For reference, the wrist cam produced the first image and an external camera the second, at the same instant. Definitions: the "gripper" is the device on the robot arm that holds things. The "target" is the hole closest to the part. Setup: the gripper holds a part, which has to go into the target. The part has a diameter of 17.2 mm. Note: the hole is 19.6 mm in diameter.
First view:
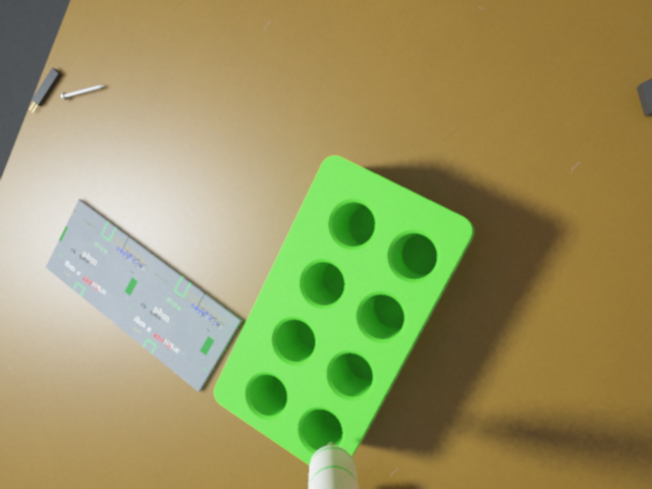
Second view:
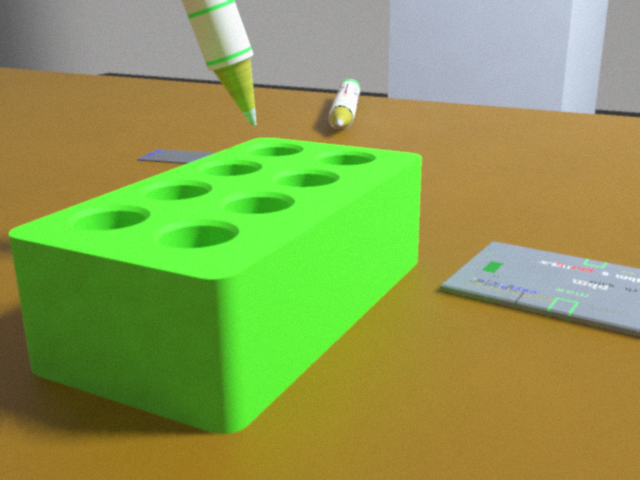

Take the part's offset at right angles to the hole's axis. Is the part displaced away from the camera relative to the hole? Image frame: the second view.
Yes
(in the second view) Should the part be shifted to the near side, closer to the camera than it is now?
Yes
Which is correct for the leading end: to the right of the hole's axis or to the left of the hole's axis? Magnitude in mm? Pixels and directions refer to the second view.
7.3 mm left
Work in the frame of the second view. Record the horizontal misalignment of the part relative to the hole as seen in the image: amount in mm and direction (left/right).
7.3 mm left
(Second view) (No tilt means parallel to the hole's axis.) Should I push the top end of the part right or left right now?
Right
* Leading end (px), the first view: [331, 444]
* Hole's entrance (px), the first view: [321, 431]
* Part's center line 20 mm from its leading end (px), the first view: [332, 463]
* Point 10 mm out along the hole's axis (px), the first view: [313, 439]
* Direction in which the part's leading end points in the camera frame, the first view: [0.00, 0.00, 1.00]
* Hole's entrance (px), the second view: [274, 149]
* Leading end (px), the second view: [254, 125]
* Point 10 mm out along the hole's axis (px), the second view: [273, 123]
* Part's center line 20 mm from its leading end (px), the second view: [235, 73]
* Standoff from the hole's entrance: 9.0 mm
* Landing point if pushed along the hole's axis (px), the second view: [255, 148]
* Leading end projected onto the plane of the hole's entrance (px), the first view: [337, 436]
